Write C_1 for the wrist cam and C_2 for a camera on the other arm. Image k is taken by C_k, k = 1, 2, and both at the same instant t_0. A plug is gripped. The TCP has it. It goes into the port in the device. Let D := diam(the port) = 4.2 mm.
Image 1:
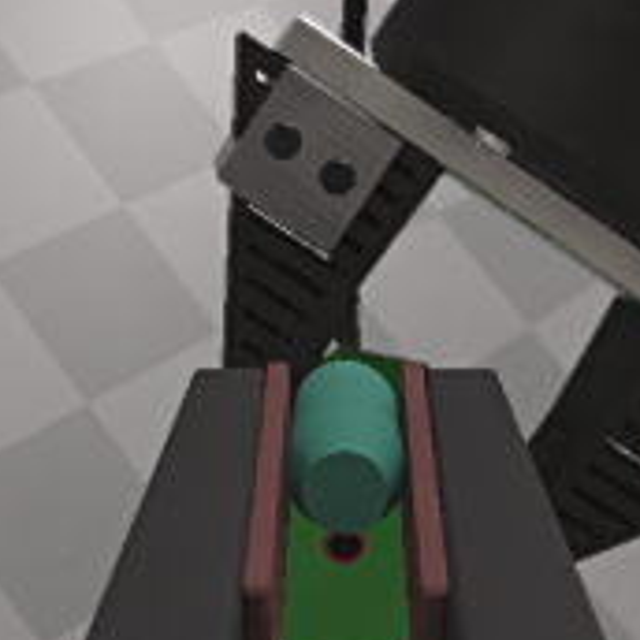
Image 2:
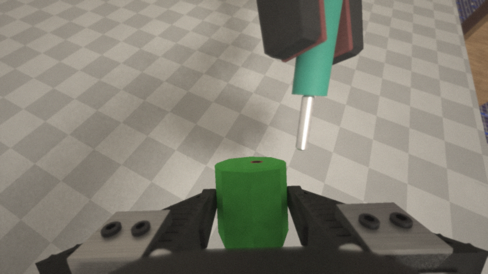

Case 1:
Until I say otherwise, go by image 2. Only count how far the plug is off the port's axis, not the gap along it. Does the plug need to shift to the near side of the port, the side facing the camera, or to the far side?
far
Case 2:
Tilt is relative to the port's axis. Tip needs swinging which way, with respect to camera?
Toward the camera.
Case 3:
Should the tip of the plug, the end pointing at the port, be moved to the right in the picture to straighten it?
Yes
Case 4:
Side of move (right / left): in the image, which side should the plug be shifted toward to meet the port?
Left
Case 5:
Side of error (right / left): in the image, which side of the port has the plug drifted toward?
Right
